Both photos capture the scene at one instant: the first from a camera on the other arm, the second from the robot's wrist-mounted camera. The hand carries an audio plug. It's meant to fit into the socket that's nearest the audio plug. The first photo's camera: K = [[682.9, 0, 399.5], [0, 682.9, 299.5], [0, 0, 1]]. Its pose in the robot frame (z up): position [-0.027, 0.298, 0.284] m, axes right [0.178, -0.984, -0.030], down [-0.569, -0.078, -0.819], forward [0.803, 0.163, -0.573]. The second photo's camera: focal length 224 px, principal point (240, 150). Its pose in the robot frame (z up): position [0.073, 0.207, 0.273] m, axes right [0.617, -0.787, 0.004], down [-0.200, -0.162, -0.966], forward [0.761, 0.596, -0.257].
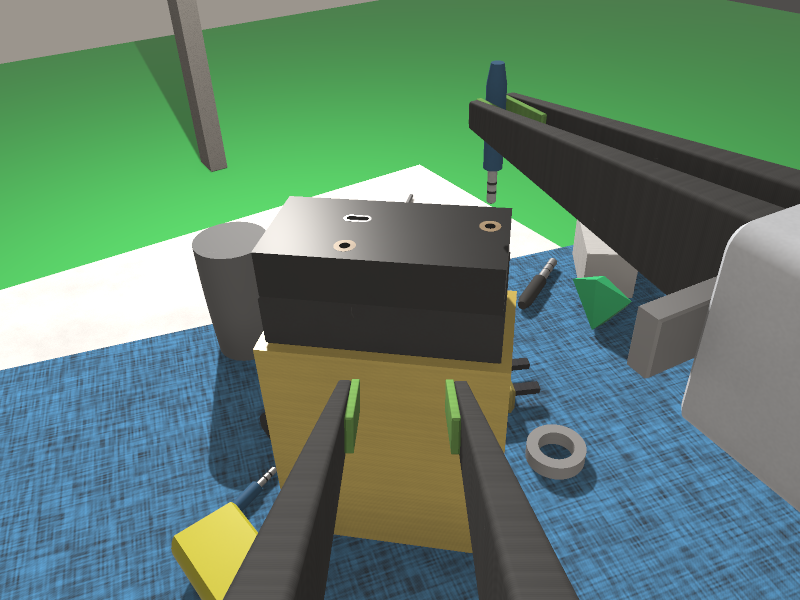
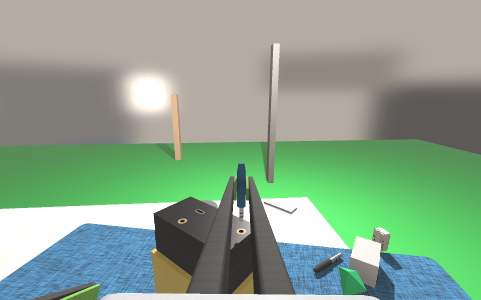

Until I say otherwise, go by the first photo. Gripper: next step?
It's lined up and straight, so push it straight in.
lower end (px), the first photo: (491, 202)
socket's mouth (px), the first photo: (490, 226)
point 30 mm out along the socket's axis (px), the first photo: (494, 152)
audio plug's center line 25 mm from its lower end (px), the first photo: (494, 138)
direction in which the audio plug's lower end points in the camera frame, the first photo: [0.03, 0.82, 0.57]
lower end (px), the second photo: (241, 220)
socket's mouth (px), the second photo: (241, 231)
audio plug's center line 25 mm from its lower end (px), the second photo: (241, 193)
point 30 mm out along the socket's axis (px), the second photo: (241, 199)
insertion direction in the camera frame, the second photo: [0.00, 0.97, 0.26]
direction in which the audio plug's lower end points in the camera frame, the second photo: [0.00, 0.97, 0.26]
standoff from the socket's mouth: 10 mm
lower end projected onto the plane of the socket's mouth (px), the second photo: (241, 231)
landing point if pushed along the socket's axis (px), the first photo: (489, 226)
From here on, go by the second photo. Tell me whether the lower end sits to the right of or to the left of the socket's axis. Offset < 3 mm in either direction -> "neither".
neither
